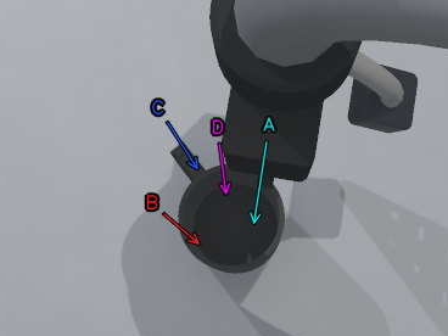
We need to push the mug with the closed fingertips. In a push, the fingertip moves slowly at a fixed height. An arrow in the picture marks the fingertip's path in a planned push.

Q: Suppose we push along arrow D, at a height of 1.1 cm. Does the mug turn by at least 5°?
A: No
